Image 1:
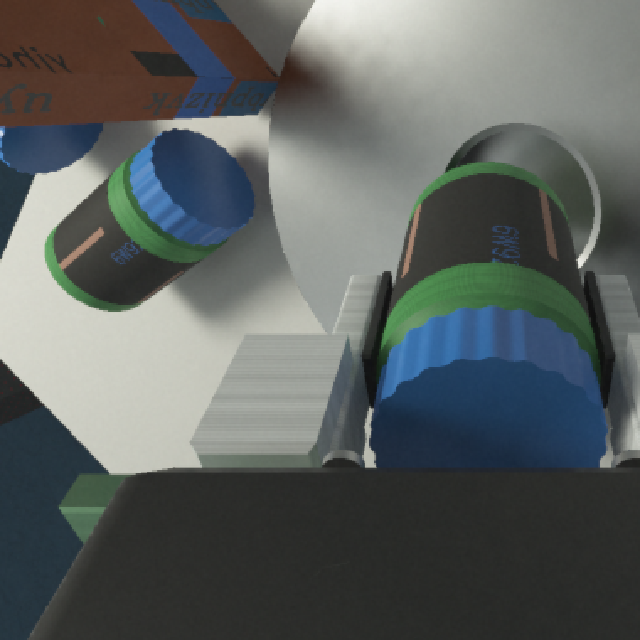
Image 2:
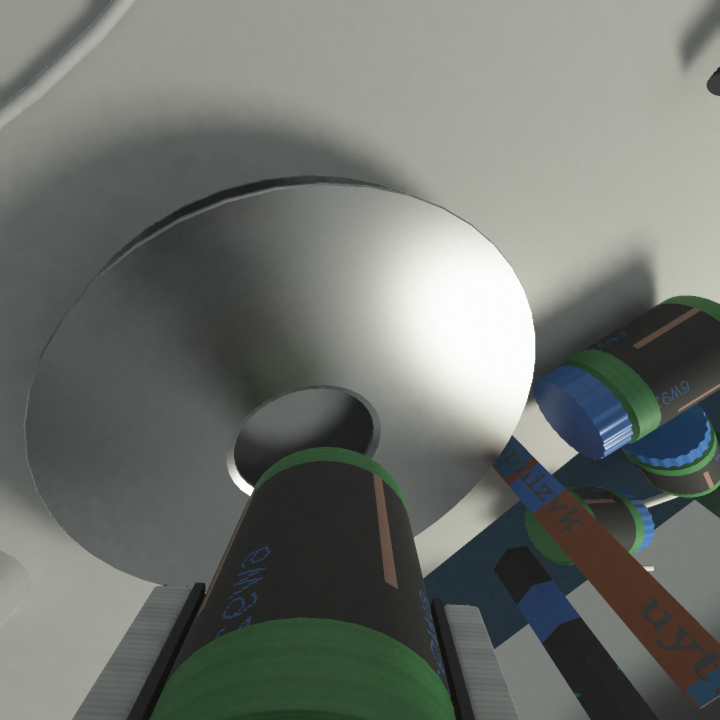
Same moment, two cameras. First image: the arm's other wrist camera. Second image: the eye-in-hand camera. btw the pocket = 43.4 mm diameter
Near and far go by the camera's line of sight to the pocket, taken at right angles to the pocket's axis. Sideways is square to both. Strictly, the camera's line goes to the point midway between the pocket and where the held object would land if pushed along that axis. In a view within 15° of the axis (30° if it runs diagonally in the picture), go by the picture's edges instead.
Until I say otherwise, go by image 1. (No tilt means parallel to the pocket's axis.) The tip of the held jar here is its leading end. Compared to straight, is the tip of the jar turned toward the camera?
No
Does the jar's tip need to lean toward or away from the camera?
It needs to lean toward the camera.
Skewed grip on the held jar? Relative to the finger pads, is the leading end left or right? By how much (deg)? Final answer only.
0.0 degrees
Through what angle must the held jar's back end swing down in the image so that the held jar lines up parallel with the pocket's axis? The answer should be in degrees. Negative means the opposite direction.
-24.3
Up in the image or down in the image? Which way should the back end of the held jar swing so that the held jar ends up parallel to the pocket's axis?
up
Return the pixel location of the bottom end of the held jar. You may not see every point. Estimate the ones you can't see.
(488, 234)
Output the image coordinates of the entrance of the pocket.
(515, 211)
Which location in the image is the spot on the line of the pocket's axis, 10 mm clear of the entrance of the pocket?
(504, 218)
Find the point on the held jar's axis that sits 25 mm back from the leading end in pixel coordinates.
(488, 292)
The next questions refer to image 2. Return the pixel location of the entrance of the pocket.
(308, 449)
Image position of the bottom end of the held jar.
(327, 514)
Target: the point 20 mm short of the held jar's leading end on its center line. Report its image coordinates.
(321, 581)
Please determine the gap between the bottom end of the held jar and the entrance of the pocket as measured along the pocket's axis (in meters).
0.0243
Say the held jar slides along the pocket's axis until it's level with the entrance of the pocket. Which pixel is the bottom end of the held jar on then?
(307, 446)
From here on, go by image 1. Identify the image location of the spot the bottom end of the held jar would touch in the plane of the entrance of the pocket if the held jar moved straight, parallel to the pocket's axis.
(517, 216)
